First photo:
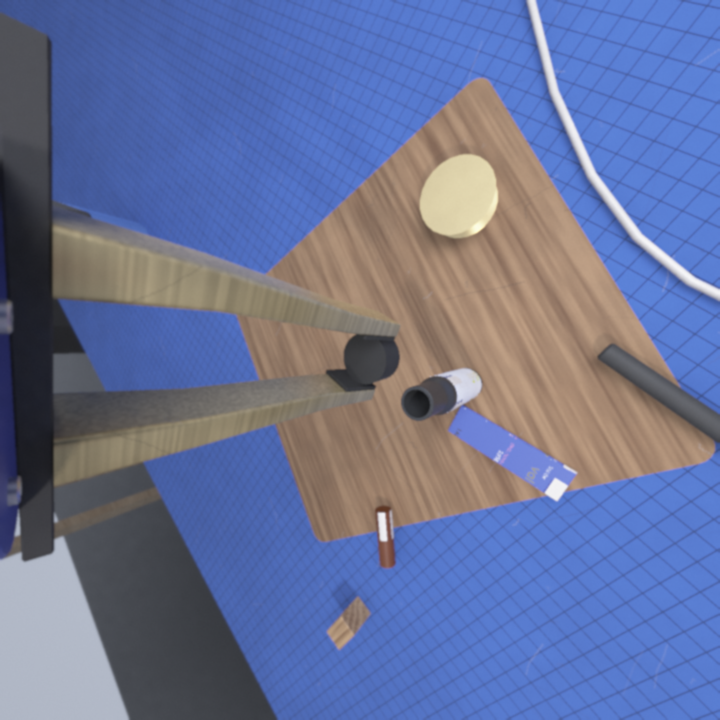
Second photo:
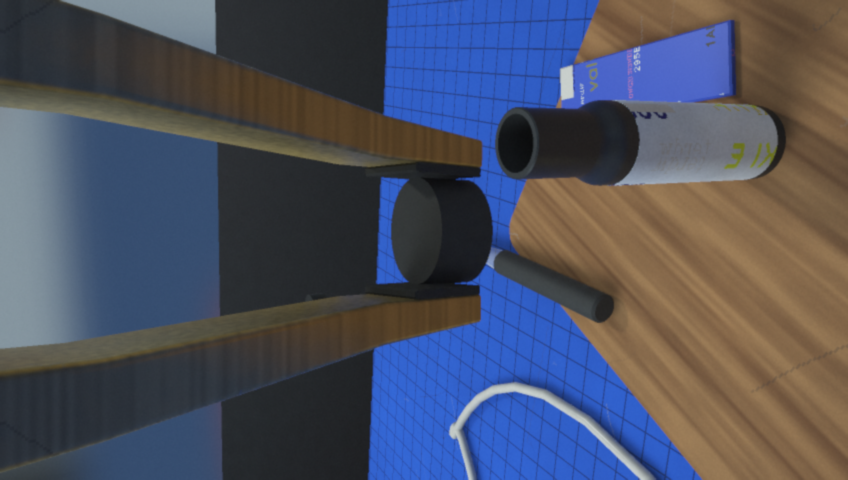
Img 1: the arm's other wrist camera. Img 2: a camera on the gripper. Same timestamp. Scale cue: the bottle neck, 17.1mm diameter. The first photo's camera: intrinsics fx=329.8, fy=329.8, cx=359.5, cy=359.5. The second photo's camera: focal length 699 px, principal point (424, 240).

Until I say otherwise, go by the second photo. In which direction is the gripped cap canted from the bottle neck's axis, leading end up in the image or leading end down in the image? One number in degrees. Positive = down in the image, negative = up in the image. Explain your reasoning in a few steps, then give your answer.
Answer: Leading end at (464, 231)
10 mm back along its center line: (420, 230)
If it were straight, that would be at (420, 234)
The difference has a component of 3.6 px up in the image
At about 5.15 px/mm, that's 3.6 / 5.15 = 0.7 mm
Its tail end leans asin(0.7 / 10) = 4° that way, so its leading end points down in the image
Final answer: +4

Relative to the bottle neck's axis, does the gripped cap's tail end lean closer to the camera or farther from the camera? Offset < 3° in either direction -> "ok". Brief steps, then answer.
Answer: If it were straight, the gripped cap would be seen about 57° from end-on
It's seen about 58° from end-on
Its tail end leans 58 - 57 = 1° farther from the camera, so its leading end points closer to the camera
Final answer: ok

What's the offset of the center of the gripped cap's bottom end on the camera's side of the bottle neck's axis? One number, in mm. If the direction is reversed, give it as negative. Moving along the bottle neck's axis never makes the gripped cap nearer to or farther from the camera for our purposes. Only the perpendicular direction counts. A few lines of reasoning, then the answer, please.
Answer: The second photo: leading end at (464, 231), bottle neck at (515, 143)
The first photo: leading end at (378, 355), bottle neck at (416, 403)
Let g be the gap along the axis, d the offset away from the second photo's camera, and s the offset downward in the second photo
s ≈ 18.6 mm
In the second photo it looks 9.9 mm out along the axis: 0.8 g + 0.6 d - 0.04 s = 9.9
In the first photo it looks 6.8 mm out along the axis: 0.43 g - 0.54 d - 0.72 s = 6.8
Solving: g = 25.9 mm, d = -16.8 mm
Final answer: +16.8

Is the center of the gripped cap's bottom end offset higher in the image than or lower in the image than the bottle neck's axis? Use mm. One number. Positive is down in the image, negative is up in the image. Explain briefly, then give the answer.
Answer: Leading end at (464, 231), bottle neck at (515, 143)
Gap along the axis ≈ 25.8 mm
Pushed straight on, it lands at (563, 223)
Its miss has a component of 81.7 px down in the image
Scale that way ≈ 4.4 px/mm
Offset = 81.7 / 4.4 = 18.6 mm
Final answer: +18.6
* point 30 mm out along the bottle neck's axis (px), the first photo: (386, 415)
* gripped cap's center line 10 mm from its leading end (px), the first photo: (365, 358)
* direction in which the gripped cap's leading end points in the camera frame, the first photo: [0.57, -0.12, 0.81]
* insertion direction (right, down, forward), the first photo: [0.55, -0.05, 0.84]
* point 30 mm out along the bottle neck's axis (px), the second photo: (403, 144)
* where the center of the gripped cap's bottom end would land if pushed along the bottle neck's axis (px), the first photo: (404, 353)

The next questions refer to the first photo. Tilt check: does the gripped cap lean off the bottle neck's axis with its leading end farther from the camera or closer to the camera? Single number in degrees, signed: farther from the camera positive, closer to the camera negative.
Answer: -3

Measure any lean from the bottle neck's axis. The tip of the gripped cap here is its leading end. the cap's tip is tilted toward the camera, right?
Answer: yes
